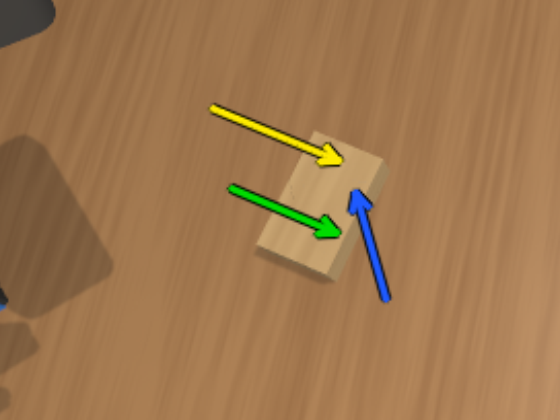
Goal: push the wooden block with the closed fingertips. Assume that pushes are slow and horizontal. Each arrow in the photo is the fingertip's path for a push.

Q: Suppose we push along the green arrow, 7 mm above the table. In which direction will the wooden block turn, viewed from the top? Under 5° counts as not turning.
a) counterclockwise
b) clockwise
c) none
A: a
